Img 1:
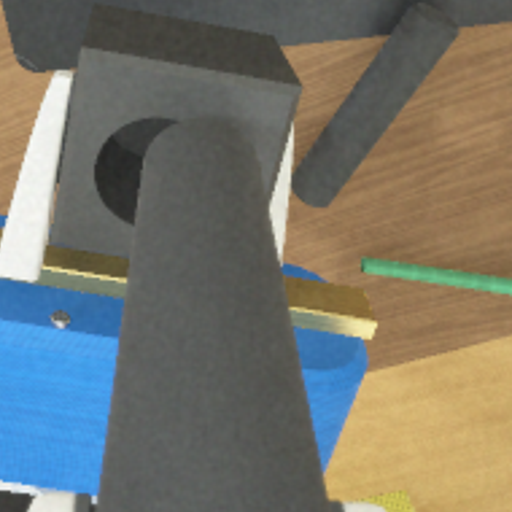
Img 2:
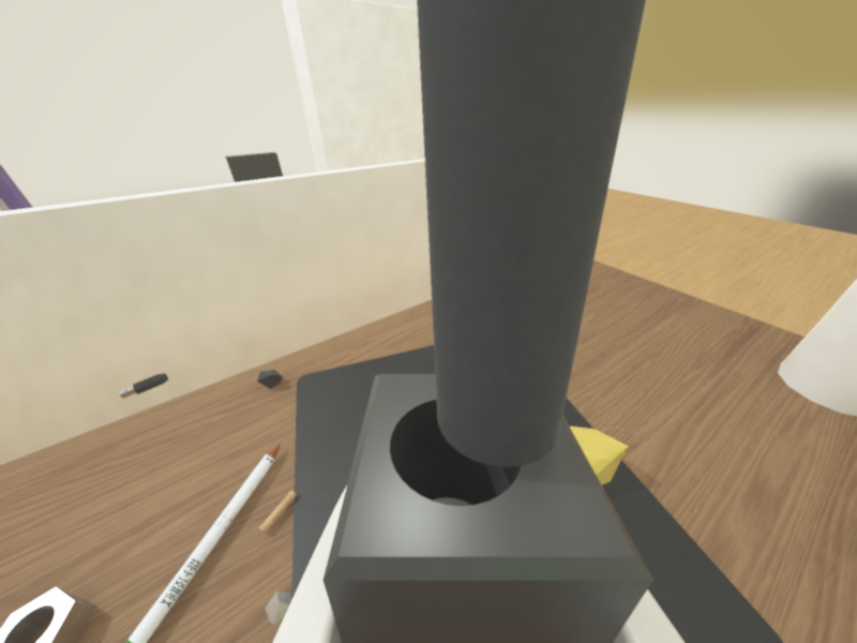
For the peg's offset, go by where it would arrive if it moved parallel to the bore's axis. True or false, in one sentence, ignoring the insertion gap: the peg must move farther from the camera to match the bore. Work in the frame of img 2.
False, it must not move farther from the camera.

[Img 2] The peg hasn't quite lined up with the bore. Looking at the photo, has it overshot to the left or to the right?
It has overshot to the right.

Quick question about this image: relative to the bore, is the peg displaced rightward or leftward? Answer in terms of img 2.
It's displaced rightward.

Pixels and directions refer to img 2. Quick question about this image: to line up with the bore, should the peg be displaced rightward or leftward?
It should be displaced leftward.

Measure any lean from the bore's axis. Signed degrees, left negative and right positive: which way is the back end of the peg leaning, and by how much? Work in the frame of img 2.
-3°

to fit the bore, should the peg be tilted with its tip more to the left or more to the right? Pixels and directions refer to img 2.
left

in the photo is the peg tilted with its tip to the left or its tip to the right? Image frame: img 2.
right
